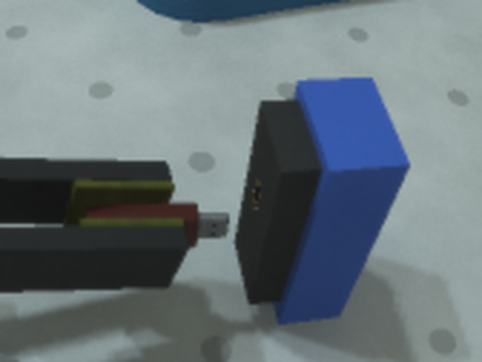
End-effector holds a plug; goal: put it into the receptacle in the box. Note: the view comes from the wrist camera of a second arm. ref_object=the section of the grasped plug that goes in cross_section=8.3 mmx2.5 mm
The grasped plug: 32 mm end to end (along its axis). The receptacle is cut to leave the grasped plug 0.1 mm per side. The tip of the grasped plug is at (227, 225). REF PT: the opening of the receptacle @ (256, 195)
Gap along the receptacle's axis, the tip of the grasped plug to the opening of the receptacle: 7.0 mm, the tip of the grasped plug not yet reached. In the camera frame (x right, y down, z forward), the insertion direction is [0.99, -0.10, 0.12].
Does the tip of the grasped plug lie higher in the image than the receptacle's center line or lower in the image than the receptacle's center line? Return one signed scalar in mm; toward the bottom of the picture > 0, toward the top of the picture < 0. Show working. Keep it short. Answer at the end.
Leading end at (227, 225), receptacle at (256, 195)
Gap along the axis ≈ 7.0 mm
Pushed straight in, it lands at (256, 222)
Its miss has a component of 26.7 px toward the bottom of the picture
Scale that way ≈ 4.35 px/mm
Offset = 26.7 / 4.35 = 6.1 mm
Final answer: 6.1
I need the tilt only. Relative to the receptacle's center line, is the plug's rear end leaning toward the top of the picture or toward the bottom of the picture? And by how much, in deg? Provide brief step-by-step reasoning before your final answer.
Leading end at (227, 225)
10 mm back along its center line: (184, 225)
If it were straight, that would be at (184, 229)
The difference has a component of 3.5 px toward the top of the picture
At about 4.39 px/mm, that's 3.5 / 4.39 = 0.8 mm
Its rear end leans asin(0.8 / 10) = 5° that way, so its leading end points toward the bottom of the picture
Final answer: Up, 5°
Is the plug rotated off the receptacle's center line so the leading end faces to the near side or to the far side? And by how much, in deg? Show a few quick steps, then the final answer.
If it were straight, the plug would be seen about 79° from end-on
It's seen about 82° from end-on
Its rear end leans 82 - 79 = 3° to the far side, so its leading end points to the near side
Final answer: Near side, 3°
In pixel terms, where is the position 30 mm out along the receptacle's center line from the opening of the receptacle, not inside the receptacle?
(125, 207)
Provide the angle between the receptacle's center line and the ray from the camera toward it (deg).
77°
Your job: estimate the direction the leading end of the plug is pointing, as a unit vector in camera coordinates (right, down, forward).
[1.00, -0.02, 0.07]
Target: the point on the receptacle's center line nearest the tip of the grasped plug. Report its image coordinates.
(226, 198)
